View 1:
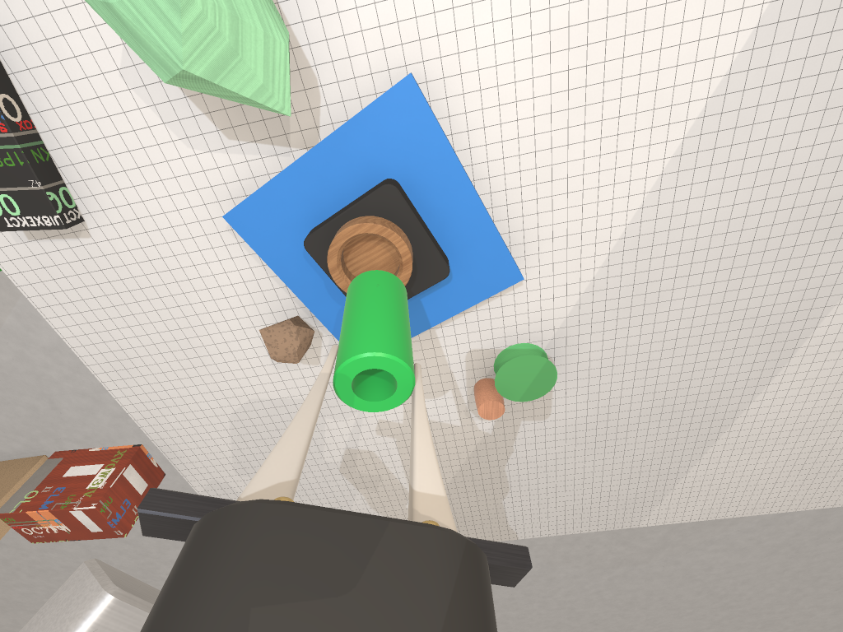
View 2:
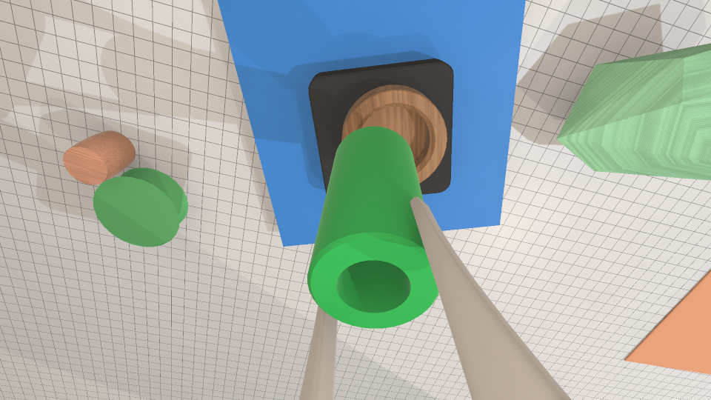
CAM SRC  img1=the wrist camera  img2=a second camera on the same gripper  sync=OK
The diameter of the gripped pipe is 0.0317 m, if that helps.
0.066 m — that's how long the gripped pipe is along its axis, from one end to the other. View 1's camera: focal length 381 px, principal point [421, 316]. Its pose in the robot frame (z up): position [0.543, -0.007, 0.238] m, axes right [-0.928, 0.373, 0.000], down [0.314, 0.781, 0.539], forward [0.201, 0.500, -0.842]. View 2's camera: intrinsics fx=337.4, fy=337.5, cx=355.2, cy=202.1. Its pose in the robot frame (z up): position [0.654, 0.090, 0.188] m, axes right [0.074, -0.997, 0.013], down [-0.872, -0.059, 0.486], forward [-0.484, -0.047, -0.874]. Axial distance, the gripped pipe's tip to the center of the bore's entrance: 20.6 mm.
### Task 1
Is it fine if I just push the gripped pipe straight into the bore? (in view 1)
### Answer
No. Tilt the gripped pipe's back end 5° left, pivoting on its tip. Shift the gripped pipe 8 mm left and 7 mm closer to the camera. Then slide it straight in.

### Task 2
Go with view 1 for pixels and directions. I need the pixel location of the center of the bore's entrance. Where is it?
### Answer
[369, 264]

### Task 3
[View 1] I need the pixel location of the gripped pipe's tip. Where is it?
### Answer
[377, 296]

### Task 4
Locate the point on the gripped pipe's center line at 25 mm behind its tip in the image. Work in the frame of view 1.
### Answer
[376, 324]

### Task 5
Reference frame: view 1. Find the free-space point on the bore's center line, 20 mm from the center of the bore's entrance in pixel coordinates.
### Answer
[365, 281]

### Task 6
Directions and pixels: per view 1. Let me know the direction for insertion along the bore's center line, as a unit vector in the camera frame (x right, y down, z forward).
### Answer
[0.00, -0.54, 0.84]

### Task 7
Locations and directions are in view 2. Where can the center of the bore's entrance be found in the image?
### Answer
[394, 144]

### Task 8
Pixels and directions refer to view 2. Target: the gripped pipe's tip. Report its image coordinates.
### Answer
[373, 164]

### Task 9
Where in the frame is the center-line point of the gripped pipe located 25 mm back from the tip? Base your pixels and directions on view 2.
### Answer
[373, 197]

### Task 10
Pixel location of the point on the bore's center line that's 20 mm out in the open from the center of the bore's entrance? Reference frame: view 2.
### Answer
[399, 161]

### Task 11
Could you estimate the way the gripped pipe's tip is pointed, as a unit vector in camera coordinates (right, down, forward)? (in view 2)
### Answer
[0.05, -0.54, 0.84]

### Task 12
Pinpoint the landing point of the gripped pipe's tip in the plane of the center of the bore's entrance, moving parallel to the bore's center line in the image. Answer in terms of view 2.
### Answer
[371, 146]

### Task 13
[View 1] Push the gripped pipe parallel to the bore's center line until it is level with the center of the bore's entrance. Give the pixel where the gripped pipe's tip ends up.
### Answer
[380, 279]
